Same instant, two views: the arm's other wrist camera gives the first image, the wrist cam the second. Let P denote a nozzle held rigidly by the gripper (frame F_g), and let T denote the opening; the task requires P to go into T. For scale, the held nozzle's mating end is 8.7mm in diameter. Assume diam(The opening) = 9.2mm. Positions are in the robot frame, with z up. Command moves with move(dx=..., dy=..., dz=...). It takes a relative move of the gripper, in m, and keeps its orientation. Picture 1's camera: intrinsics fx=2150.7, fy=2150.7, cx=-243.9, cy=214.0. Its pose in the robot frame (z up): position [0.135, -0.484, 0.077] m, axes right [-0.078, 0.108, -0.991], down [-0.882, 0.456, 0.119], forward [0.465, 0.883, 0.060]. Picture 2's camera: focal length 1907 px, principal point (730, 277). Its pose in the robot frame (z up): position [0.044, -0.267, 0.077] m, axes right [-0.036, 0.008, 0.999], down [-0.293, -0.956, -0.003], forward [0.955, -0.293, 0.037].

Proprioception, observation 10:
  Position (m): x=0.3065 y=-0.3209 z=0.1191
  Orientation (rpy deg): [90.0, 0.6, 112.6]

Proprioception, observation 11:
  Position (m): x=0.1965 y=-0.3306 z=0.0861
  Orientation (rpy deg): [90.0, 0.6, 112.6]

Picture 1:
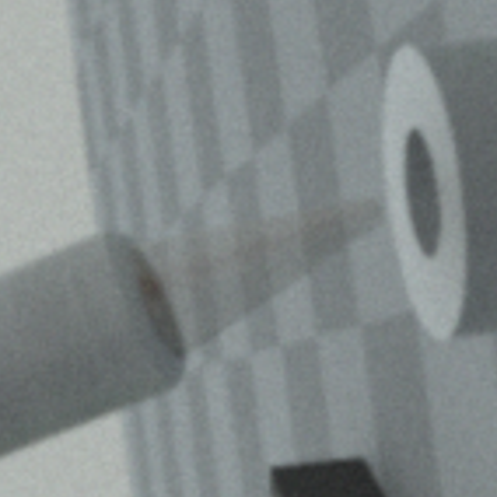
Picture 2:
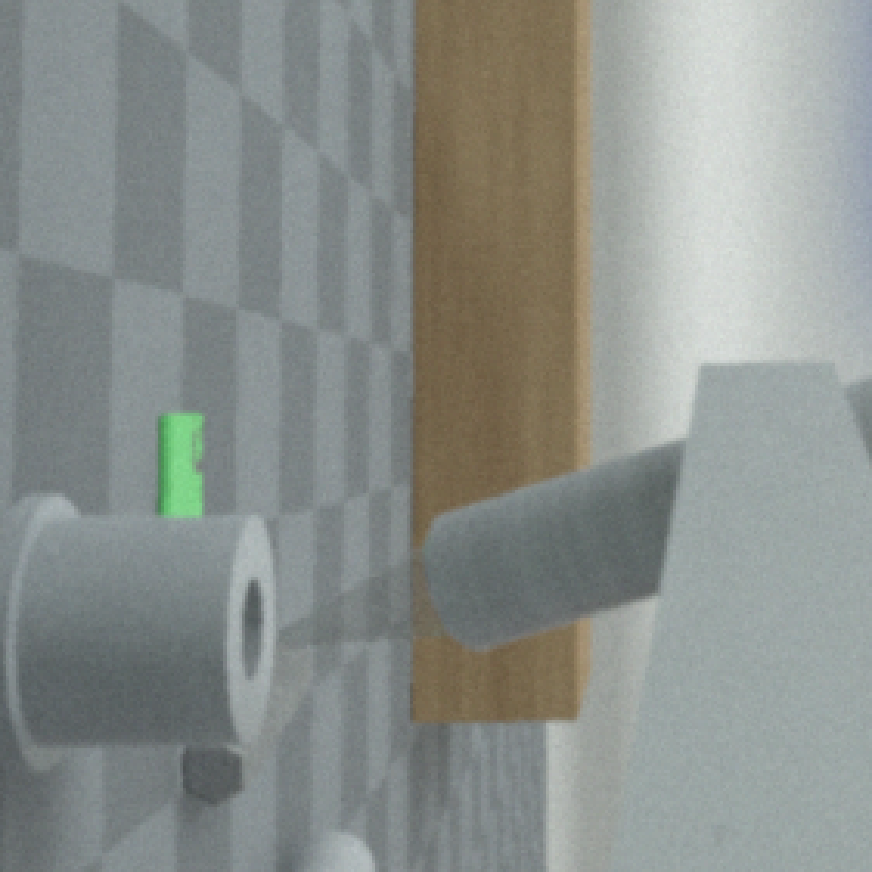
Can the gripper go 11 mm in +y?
move(dx=0.0000, dy=0.0110, dz=0.0000)
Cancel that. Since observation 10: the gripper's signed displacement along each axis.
x=-0.1100 y=-0.0097 z=-0.0330
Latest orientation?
[90.0, 0.6, 112.6]
